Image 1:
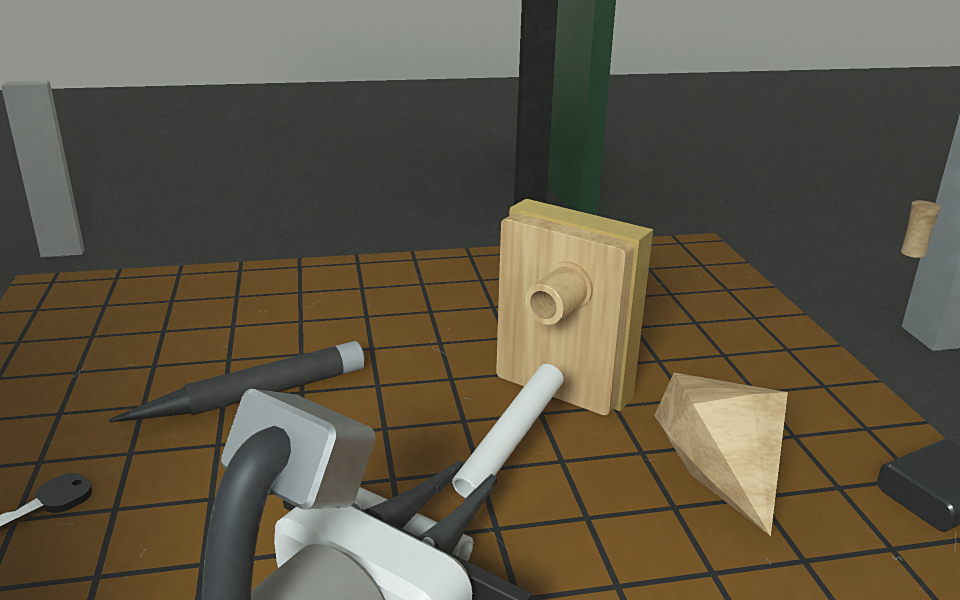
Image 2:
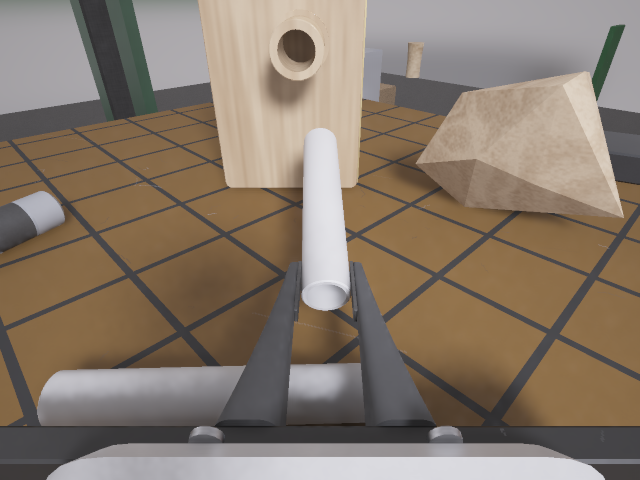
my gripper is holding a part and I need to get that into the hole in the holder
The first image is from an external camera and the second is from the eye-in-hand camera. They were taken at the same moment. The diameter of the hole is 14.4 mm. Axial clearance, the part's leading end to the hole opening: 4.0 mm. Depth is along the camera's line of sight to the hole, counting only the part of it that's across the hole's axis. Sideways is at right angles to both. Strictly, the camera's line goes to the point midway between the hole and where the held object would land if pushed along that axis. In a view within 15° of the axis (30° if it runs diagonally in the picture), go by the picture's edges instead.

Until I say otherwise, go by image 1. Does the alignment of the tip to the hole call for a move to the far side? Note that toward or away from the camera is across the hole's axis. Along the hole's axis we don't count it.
no

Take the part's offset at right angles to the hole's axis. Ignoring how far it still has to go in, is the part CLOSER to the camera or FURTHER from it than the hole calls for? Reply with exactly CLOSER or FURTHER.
FURTHER

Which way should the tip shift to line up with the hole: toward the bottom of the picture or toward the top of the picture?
up

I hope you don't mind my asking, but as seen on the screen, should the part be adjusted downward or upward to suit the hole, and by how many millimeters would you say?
Upward, 28.2 mm

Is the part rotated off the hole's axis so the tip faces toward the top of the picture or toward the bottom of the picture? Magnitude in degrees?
9° up

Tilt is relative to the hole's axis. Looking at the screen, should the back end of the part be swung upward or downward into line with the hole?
upward

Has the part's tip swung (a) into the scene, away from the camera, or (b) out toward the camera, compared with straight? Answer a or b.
b

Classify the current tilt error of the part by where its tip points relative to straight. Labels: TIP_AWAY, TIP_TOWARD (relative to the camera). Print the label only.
TIP_TOWARD
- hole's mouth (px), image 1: [543, 305]
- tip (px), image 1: [551, 375]
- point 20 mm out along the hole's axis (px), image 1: [521, 321]
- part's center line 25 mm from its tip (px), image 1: [526, 408]
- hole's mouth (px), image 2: [296, 51]
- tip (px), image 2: [320, 143]
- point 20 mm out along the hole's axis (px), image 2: [292, 58]
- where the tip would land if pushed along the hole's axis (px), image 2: [320, 139]
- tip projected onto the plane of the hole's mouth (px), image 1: [555, 371]
